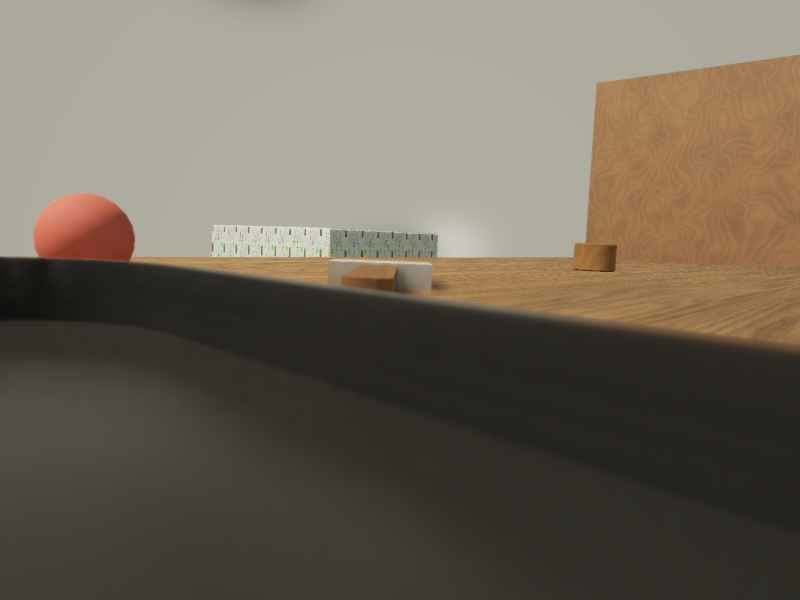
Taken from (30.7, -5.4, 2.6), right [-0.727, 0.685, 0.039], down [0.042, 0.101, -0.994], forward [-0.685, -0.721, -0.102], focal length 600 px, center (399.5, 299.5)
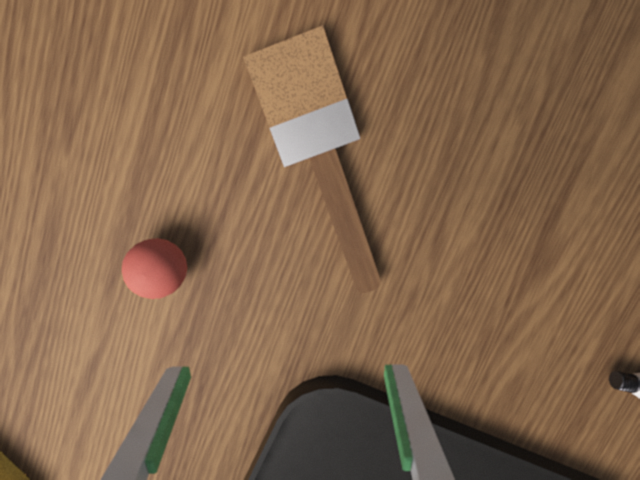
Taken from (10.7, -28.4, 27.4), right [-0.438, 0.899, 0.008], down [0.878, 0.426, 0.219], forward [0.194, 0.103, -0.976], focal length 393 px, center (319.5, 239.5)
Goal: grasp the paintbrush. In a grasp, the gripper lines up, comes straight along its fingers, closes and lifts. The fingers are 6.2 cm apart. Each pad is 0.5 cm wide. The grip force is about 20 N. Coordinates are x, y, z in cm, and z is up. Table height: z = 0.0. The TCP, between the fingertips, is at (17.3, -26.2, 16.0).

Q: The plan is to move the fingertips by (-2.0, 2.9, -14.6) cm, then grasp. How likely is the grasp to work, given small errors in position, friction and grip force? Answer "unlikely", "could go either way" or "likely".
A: could go either way
